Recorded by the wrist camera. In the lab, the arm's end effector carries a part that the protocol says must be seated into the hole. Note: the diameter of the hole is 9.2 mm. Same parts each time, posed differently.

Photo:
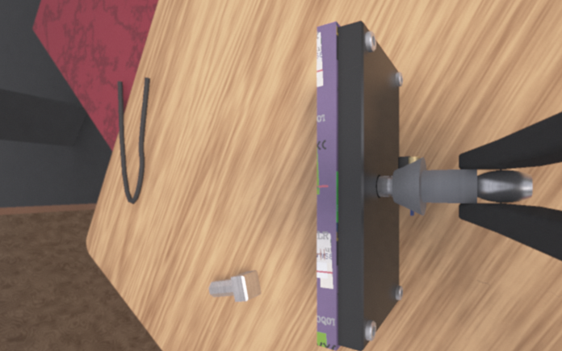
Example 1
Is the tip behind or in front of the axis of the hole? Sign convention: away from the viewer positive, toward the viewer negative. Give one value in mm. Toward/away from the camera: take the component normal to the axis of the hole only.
0.0
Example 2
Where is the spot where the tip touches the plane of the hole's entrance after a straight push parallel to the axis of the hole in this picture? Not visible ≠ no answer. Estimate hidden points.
(379, 186)
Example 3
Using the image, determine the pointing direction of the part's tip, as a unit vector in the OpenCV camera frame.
[-0.86, 0.00, 0.52]

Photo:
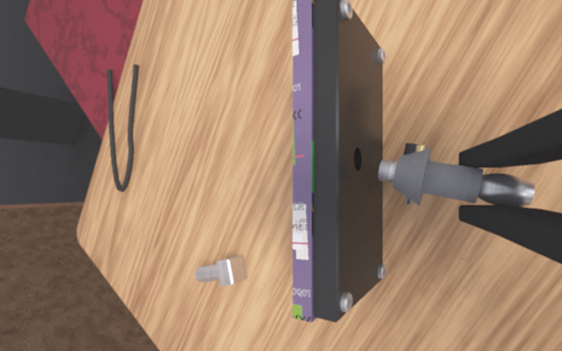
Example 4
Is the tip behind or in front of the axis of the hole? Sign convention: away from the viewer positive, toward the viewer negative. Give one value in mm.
2.7
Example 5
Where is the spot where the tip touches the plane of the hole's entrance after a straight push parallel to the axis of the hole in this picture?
(360, 170)
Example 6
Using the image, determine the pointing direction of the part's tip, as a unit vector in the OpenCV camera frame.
[-0.88, -0.19, 0.43]

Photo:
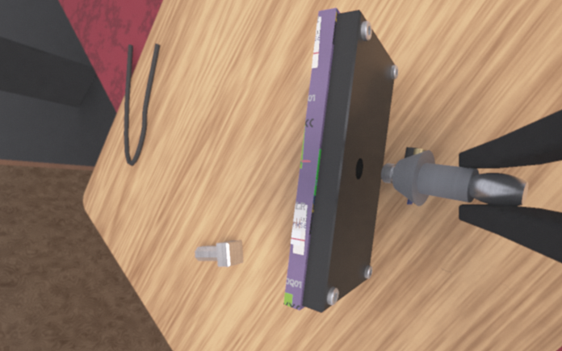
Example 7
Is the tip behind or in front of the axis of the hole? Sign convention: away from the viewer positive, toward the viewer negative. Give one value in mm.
3.5
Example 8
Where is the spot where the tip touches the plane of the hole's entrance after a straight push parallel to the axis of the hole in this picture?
(362, 170)
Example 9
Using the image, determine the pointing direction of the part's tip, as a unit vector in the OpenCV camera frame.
[-0.70, -0.17, 0.70]

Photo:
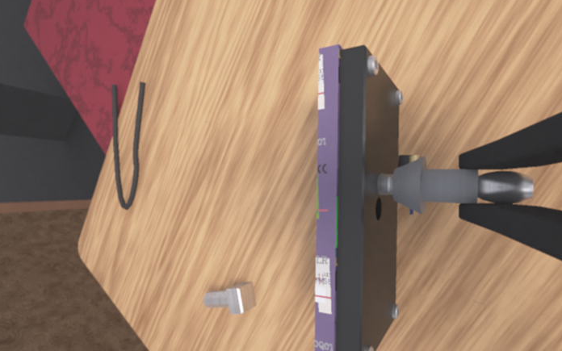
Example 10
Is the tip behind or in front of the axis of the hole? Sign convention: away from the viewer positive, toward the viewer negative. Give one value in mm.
-0.4
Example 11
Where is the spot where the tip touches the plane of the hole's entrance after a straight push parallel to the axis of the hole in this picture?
(379, 184)
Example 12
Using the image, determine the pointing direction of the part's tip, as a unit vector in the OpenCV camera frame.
[-0.87, -0.03, 0.50]

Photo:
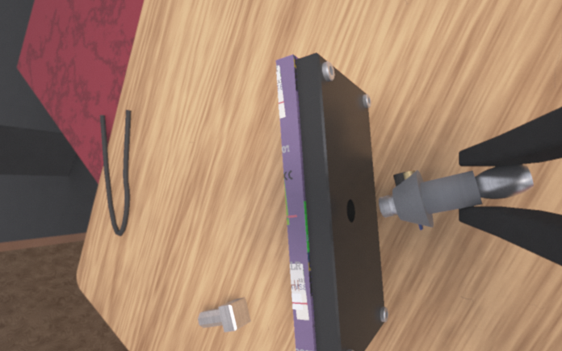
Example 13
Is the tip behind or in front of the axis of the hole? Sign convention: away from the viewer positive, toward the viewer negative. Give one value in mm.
5.2
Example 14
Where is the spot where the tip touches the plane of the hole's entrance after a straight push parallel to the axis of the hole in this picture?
(355, 208)
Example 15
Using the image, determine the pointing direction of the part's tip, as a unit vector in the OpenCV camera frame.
[-0.84, 0.24, 0.49]

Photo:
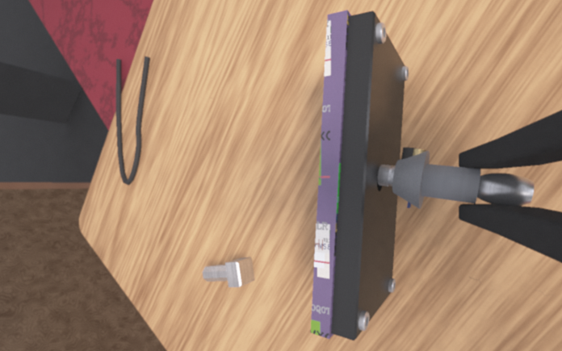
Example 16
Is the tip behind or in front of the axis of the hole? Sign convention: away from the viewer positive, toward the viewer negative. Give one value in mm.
-2.1
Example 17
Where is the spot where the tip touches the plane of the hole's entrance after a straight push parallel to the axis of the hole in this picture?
(379, 174)
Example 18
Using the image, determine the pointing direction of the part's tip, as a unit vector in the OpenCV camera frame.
[-0.87, -0.14, 0.47]
